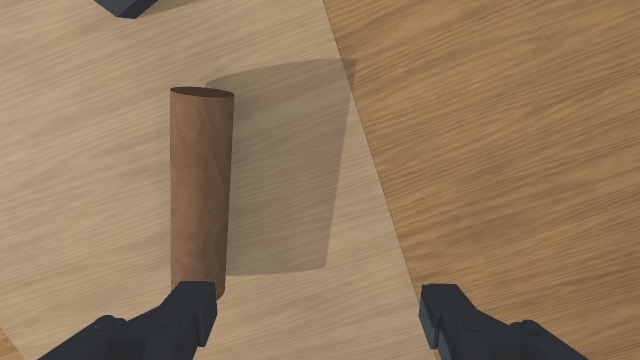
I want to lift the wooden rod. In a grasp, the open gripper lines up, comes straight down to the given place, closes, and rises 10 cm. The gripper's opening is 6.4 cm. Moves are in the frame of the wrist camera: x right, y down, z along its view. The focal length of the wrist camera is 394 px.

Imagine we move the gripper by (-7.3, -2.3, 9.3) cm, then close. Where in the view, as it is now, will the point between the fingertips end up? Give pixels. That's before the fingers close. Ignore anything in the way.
(187, 205)

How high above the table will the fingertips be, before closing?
1.5 cm

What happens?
It's held firmly, and lifts cleanly.
